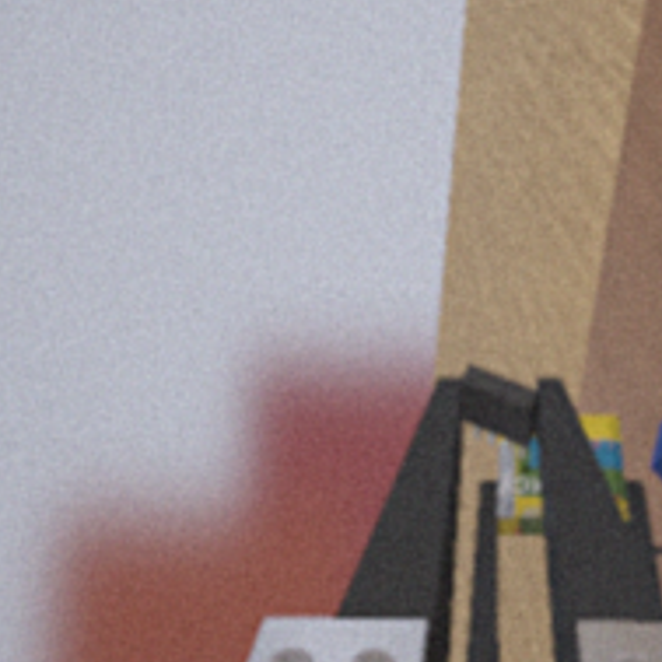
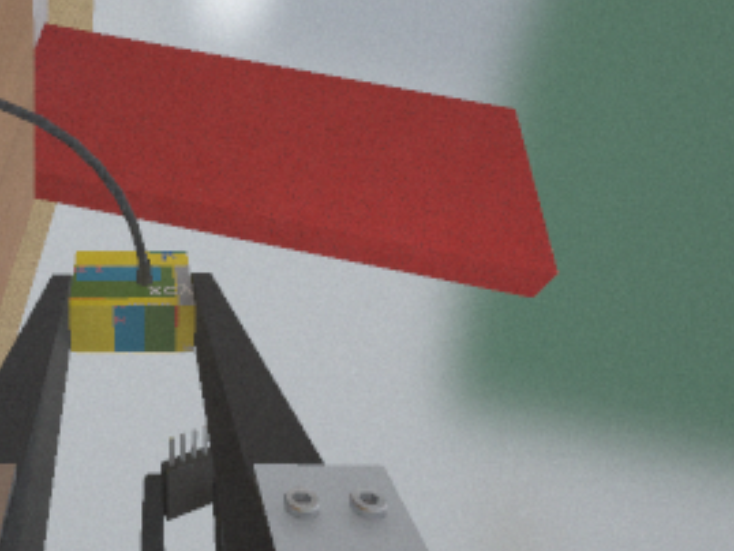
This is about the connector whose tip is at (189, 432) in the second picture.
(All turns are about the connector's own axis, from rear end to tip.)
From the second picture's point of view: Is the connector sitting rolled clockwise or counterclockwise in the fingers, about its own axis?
counterclockwise
